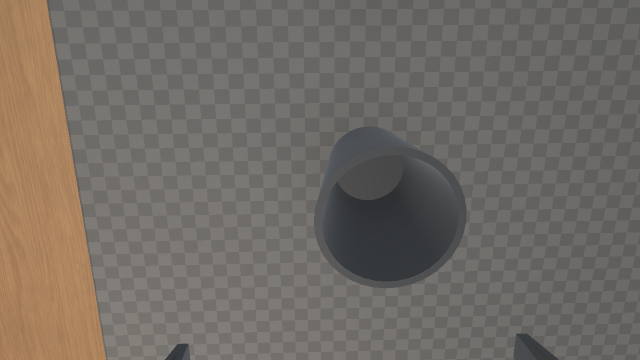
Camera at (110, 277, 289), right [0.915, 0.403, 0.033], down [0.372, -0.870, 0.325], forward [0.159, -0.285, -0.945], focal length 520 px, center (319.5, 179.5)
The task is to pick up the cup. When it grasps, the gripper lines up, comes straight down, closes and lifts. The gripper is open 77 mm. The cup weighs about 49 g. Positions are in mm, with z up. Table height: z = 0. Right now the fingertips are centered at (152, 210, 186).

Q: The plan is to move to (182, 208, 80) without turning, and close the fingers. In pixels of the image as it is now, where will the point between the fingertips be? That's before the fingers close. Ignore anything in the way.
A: (389, 222)

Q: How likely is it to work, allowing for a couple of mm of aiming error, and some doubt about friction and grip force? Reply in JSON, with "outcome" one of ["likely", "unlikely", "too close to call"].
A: {"outcome": "too close to call"}

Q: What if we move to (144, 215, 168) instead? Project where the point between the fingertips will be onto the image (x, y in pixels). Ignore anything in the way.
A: (325, 282)

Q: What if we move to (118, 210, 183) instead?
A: (219, 293)

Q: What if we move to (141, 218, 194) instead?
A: (326, 328)

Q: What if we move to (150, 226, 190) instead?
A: (374, 304)
